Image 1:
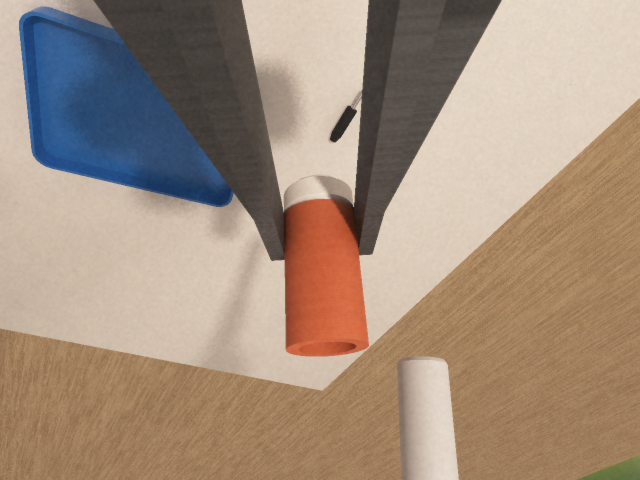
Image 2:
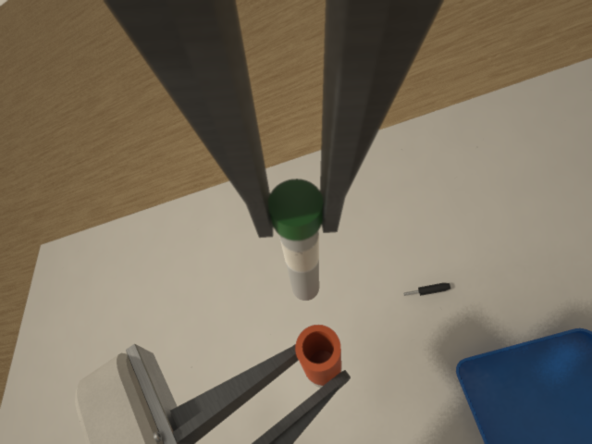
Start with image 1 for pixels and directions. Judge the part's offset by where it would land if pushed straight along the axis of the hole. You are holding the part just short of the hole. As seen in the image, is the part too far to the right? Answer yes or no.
Yes
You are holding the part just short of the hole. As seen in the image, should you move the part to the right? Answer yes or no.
No
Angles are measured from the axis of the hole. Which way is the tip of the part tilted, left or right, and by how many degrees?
Right, 6 degrees
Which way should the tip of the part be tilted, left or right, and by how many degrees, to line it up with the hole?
Left, 6 degrees
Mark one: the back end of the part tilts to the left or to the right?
left
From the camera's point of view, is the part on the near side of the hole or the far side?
The far side.
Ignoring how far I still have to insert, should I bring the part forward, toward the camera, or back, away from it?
I should bring it forward.
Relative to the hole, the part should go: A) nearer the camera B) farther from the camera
A
